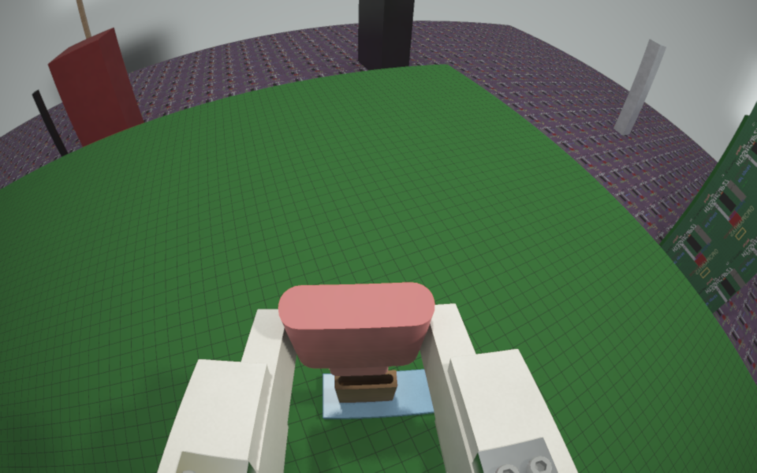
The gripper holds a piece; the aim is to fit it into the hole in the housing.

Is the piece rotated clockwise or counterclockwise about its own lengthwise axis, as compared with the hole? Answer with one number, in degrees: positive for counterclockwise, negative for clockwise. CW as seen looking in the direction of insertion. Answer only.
0

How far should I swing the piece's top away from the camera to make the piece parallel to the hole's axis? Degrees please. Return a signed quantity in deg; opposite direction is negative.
0

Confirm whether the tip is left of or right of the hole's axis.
Left

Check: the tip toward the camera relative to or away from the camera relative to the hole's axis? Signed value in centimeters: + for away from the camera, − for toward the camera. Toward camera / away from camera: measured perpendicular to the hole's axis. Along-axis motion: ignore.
0.17

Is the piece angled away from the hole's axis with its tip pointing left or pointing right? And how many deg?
0°

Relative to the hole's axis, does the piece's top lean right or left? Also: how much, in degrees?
0°
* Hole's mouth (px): (365, 380)
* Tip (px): (359, 371)
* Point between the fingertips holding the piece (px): (357, 328)
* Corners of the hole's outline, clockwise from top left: (338, 375), (392, 373), (393, 383), (338, 385)
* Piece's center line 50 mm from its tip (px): (357, 328)
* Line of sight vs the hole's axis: 16°
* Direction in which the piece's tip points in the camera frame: [-0.04, 0.65, 0.75]
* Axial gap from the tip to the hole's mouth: 1.00 cm
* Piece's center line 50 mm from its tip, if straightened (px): (357, 328)
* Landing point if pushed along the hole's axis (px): (359, 376)
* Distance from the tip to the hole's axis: 0.37 cm
